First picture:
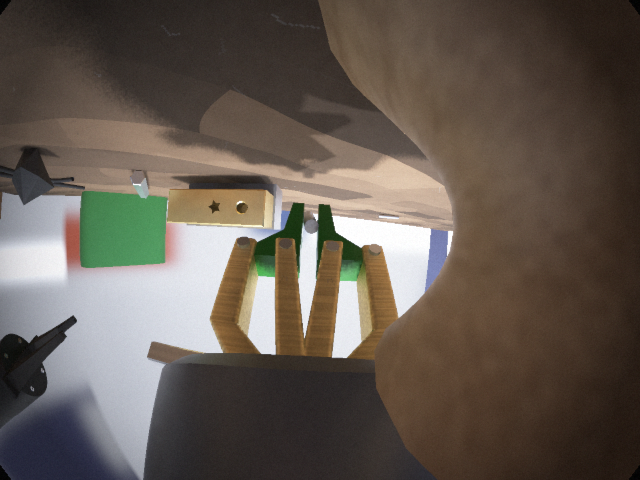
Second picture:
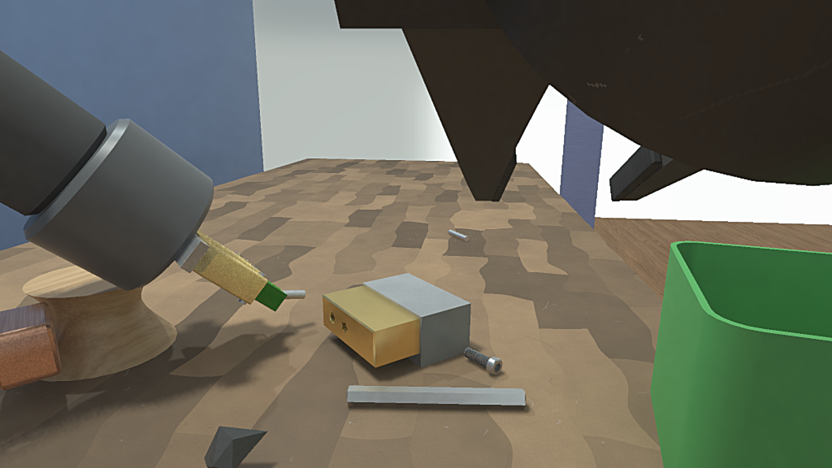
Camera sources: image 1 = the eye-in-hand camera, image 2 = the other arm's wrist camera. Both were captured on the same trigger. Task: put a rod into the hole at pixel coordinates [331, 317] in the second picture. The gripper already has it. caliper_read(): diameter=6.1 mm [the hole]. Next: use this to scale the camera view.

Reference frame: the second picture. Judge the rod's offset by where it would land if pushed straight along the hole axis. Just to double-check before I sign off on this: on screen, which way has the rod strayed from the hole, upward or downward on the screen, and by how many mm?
Upward, 17.6 mm

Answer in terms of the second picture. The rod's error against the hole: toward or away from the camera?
Away

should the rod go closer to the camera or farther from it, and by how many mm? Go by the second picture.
closer to the camera, 32.4 mm

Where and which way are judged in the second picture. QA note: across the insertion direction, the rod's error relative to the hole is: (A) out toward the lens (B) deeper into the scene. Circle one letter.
B

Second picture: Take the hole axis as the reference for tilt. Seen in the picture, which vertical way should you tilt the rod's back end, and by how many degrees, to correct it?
Down, 10°
